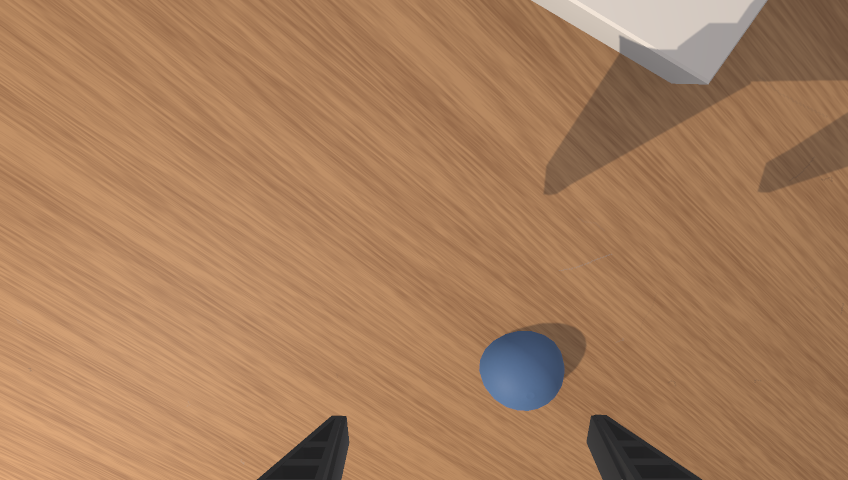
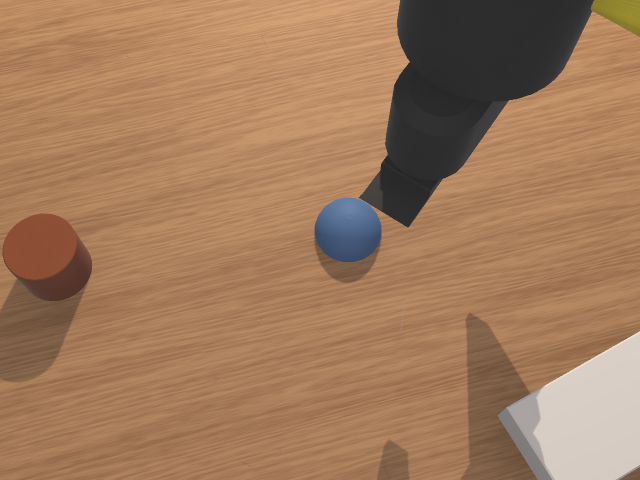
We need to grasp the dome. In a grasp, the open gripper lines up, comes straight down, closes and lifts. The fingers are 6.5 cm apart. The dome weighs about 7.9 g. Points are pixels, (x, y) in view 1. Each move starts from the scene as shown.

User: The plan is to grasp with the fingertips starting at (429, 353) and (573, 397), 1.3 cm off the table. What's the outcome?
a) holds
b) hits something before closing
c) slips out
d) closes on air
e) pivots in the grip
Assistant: c

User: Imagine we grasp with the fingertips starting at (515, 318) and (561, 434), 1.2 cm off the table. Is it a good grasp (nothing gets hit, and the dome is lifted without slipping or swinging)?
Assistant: No
